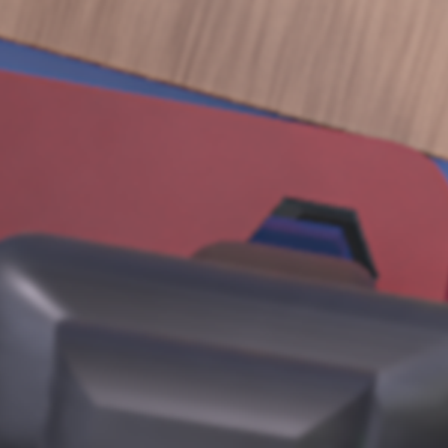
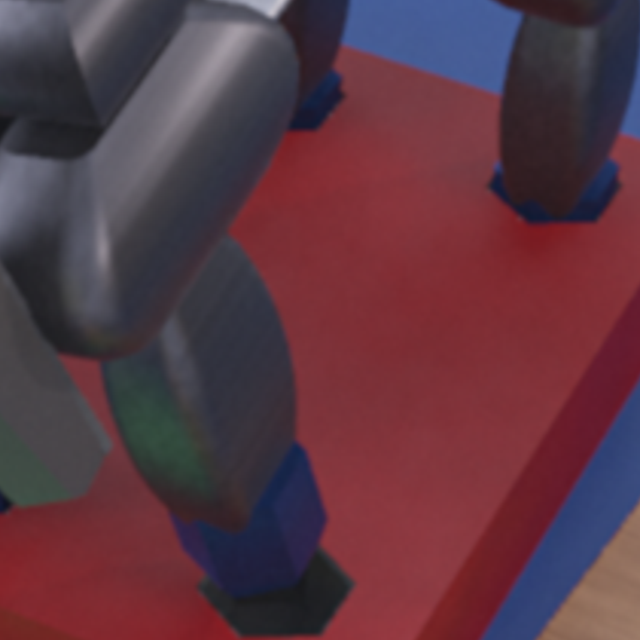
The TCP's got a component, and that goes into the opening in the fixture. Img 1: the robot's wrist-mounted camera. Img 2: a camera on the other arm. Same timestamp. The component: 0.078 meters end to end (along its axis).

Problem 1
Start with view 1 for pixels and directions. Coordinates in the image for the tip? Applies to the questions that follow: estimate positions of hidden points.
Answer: (298, 277)
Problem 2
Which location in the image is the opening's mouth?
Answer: (308, 264)
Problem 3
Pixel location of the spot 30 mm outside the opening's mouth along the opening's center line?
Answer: (259, 235)
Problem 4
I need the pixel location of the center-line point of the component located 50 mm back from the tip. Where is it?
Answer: (246, 376)
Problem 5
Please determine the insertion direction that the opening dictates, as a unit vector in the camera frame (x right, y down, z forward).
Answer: [0.03, 0.05, 1.00]
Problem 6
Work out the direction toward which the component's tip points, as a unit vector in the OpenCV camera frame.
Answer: [-0.06, -0.21, 0.98]
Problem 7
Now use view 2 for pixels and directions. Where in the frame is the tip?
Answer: (261, 553)
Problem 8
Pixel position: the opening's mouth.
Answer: (276, 585)
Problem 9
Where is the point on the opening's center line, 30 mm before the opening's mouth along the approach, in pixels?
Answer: (285, 386)
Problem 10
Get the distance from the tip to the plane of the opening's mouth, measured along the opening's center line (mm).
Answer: 4.1 mm
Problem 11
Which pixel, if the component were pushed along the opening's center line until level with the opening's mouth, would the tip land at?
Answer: (260, 578)
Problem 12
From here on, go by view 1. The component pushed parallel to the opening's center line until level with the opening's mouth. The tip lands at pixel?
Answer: (304, 280)
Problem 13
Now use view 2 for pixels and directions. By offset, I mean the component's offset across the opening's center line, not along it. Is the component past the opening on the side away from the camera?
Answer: Yes
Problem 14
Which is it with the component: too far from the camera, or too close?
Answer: Too far from the camera, 1.0 mm.
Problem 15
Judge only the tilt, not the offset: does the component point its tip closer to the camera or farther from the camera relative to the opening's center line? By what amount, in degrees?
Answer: farther, 1°
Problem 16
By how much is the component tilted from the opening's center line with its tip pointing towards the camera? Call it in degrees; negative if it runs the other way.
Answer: -1
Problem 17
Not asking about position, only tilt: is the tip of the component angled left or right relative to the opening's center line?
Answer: right
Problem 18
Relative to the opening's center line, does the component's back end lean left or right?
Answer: left
